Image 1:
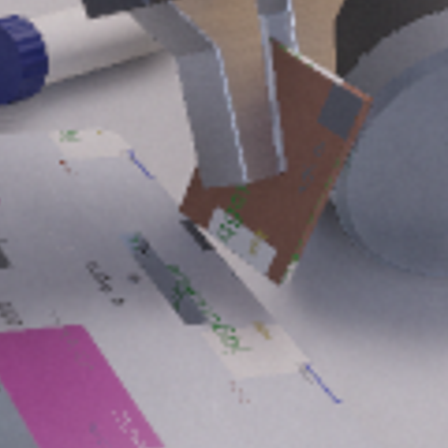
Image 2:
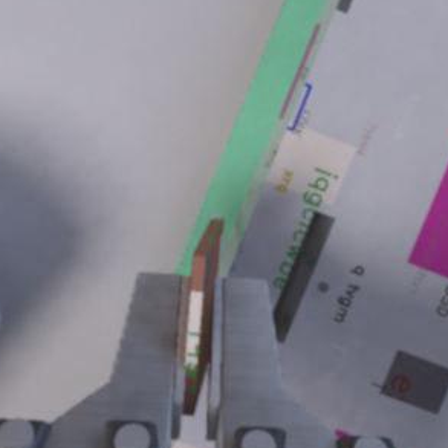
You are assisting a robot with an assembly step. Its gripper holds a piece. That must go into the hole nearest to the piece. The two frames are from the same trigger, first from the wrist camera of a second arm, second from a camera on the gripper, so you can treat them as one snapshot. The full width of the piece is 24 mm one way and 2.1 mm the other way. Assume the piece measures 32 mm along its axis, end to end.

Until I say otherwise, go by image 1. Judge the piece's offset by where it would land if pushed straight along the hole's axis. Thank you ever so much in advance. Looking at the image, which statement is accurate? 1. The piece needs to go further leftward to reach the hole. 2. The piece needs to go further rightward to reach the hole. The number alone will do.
1
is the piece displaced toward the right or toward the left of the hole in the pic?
toward the right
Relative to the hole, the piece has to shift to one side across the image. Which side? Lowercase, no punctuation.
left
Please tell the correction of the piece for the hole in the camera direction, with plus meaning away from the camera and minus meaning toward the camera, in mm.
-13.2 mm
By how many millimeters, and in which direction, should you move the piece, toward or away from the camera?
13.2 mm toward the camera
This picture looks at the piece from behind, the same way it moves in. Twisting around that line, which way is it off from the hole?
Counterclockwise.
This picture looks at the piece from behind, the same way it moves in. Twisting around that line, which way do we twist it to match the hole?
Clockwise.
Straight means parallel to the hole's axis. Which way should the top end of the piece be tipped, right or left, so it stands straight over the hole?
It should be tipped left.
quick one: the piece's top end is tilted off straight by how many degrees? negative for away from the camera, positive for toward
-4°
